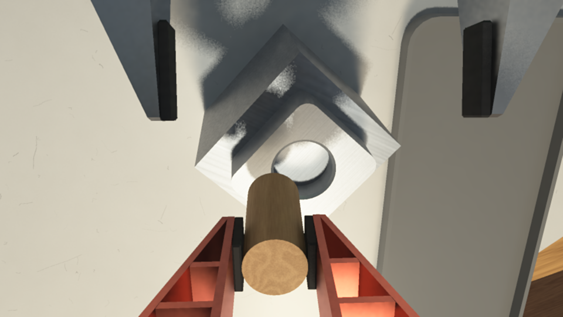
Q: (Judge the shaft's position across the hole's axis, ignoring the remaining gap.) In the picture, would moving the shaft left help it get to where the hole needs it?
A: No
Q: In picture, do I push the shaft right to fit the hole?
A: Yes
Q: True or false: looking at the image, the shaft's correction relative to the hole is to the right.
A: True
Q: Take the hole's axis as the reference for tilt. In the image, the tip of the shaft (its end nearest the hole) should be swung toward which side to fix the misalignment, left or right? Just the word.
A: left
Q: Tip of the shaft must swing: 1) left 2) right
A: 1
